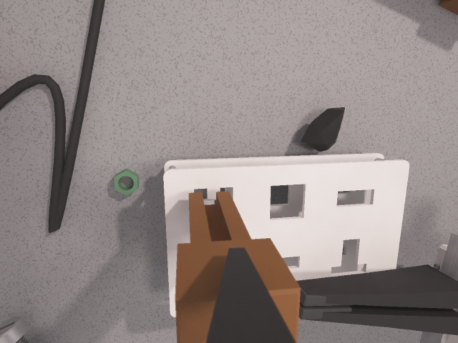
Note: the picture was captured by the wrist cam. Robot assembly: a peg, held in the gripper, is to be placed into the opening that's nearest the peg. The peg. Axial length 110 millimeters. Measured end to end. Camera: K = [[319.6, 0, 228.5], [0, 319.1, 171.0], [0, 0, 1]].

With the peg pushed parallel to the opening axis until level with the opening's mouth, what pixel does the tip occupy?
(207, 206)

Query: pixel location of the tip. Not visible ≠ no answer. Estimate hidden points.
(209, 210)

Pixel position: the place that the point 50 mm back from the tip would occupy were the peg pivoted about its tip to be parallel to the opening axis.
(222, 247)

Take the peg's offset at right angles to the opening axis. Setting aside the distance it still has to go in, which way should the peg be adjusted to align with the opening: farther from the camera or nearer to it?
Farther

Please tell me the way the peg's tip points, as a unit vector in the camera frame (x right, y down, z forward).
[-0.14, -0.23, 0.96]

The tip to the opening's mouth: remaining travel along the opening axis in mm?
6.8 mm

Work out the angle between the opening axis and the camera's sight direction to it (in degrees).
21°

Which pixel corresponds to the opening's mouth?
(213, 206)

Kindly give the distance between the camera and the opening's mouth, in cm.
20.3 cm

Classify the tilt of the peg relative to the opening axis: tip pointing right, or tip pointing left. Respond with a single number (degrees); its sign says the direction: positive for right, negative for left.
2

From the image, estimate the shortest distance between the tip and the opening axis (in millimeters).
3.9 mm
